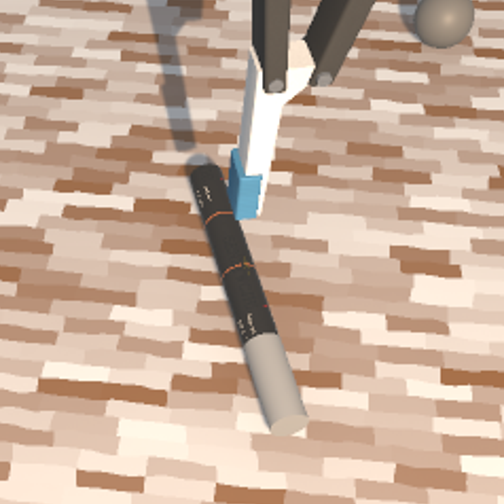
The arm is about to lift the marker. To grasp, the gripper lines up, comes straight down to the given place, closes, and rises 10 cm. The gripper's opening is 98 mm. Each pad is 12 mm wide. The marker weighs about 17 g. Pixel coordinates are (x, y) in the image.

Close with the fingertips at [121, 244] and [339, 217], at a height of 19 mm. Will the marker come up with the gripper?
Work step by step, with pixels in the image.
Way in: clear.
Between the pads: nothing. They close 3 mm short of it.
Answer: No
